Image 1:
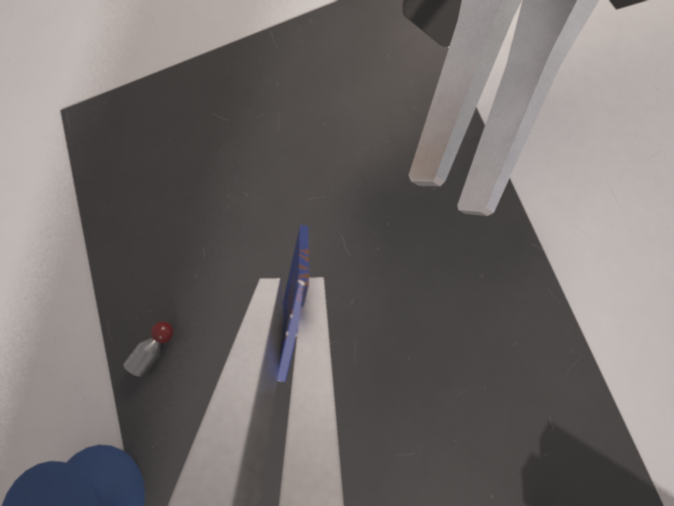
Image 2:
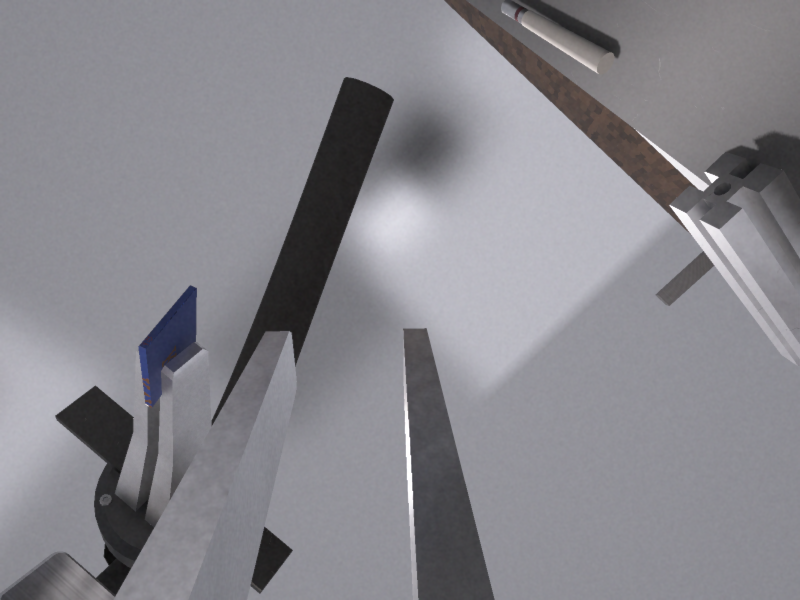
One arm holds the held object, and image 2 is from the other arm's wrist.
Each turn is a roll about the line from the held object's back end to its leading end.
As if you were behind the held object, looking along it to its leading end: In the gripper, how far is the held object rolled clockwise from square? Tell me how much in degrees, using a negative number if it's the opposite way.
+14
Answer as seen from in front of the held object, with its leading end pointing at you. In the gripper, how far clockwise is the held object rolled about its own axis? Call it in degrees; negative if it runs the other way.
-14
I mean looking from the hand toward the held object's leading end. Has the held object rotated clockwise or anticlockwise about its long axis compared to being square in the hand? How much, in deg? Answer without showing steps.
14° clockwise
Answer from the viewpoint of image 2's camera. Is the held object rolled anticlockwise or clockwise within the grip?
Anticlockwise
